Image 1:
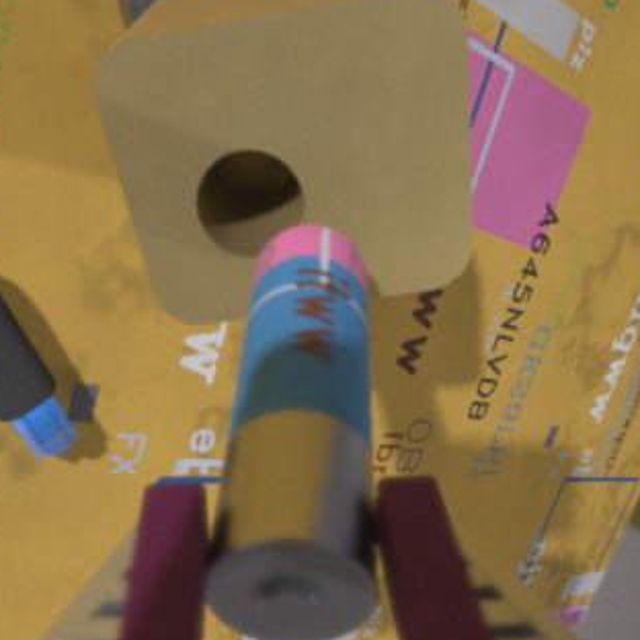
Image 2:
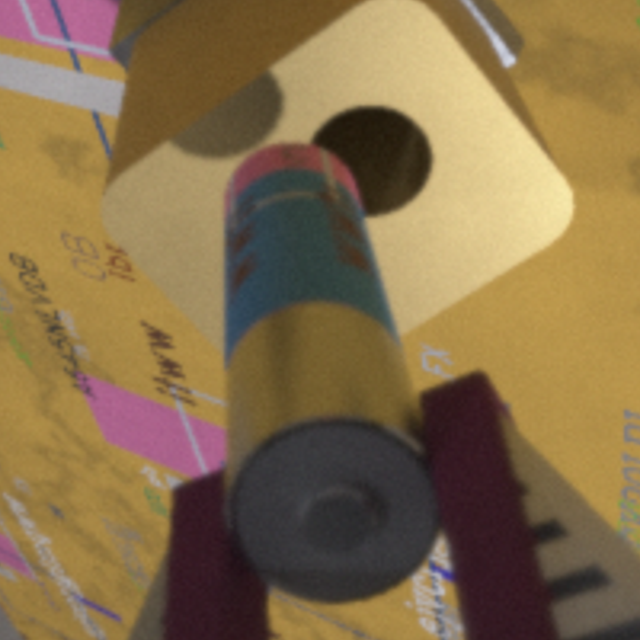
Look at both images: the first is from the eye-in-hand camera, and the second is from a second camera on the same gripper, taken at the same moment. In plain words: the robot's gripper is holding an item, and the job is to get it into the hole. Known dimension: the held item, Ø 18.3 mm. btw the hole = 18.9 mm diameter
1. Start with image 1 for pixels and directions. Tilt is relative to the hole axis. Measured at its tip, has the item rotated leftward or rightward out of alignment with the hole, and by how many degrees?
Rightward, 4°

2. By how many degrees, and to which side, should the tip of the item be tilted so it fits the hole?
4° to the left

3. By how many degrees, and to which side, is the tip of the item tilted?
4° to the right

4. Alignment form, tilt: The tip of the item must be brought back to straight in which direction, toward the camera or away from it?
The tip must be brought back 6° away from the camera.

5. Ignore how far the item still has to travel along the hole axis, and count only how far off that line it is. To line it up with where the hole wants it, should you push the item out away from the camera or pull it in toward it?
Pull in

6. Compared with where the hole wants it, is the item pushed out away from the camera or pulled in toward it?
Pushed out

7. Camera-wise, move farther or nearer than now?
Nearer

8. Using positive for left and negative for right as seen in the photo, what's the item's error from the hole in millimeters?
-10 mm
